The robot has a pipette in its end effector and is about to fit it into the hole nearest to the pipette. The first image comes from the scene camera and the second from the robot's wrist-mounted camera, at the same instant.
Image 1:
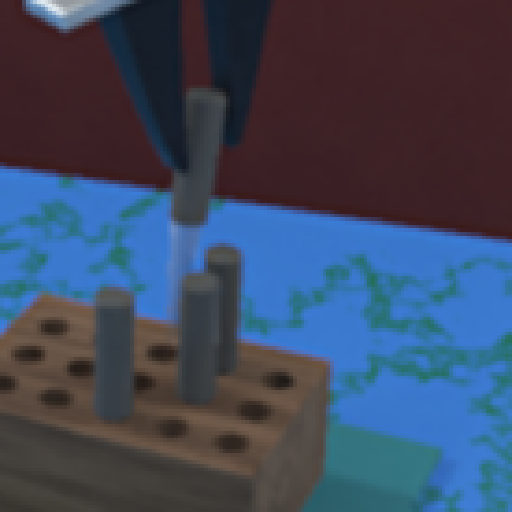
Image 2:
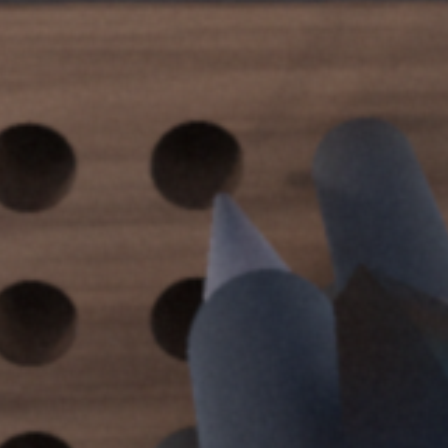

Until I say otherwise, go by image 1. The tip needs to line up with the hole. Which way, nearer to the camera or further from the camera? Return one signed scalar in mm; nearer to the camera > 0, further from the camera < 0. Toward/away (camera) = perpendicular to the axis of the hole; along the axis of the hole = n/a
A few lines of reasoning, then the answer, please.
Image 1: tip at (169, 342), hole at (162, 353)
Image 2: tip at (223, 202), hole at (197, 165)
Let g be the gap along the axis, d the offset away from image 1's camera, and s the offset to the right in image 1
s ≈ 2.1 mm
In image 1 it looks 3.7 mm out along the axis: 0.85 g + 0.52 d = 3.7
In image 2 it looks 4.2 mm out along the axis: 0.4 g - 0.85 d - 0.33 s = 4.2
Solving: g = 6.1 mm, d = -2.9 mm
Answer: -2.9
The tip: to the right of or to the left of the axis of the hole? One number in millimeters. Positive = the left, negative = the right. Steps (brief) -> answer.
Tip at (169, 342), hole at (162, 353)
Gap along the axis ≈ 6.1 mm
Pushed straight in, it lands at (169, 357)
Its miss has a component of 6.2 px to the right
Scale that way ≈ 3.0 px/mm
Offset = 6.2 / 3.0 = 2.1 mm
Answer: -2.1
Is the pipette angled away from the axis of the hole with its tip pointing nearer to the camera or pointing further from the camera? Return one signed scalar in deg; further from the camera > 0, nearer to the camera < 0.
-9
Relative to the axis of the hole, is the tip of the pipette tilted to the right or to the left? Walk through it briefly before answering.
Tip at (169, 342)
50 mm back along its center line: (190, 202)
If it were straight, that would be at (172, 209)
The difference has a component of 18.1 px to the right
At about 3.12 px/mm, that's 18.1 / 3.12 = 5.8 mm
Its tail end leans asin(5.8 / 50) = 7° that way, so its tip points to the left
Answer: Left
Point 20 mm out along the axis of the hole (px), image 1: (164, 301)
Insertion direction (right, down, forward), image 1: [0.02, 0.88, 0.47]
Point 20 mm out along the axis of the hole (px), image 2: (198, 244)
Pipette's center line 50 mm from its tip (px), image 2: (273, 374)
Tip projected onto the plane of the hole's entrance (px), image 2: (222, 179)
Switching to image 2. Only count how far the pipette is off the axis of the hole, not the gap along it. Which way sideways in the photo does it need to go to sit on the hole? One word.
left
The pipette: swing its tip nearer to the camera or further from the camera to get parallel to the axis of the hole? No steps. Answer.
Nearer
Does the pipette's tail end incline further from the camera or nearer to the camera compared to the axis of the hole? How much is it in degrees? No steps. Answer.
Nearer, 10°
